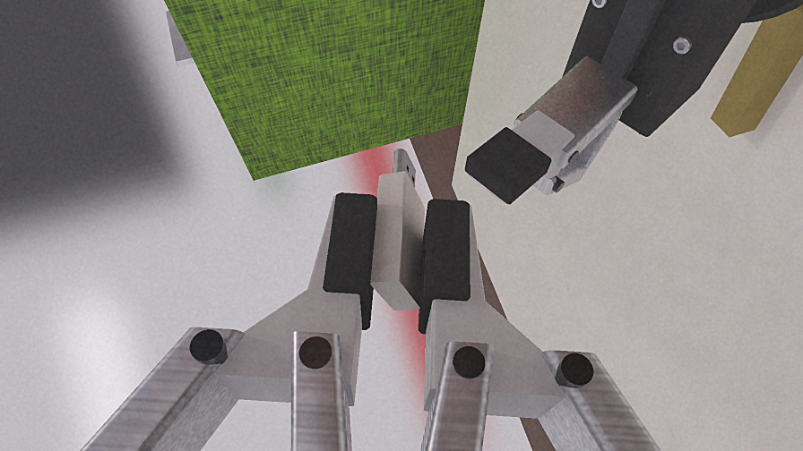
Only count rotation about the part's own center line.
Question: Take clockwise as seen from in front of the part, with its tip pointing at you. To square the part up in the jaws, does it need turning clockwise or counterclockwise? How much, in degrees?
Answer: 19° counterclockwise

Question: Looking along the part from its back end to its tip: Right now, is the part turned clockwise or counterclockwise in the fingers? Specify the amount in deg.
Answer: 19° counterclockwise
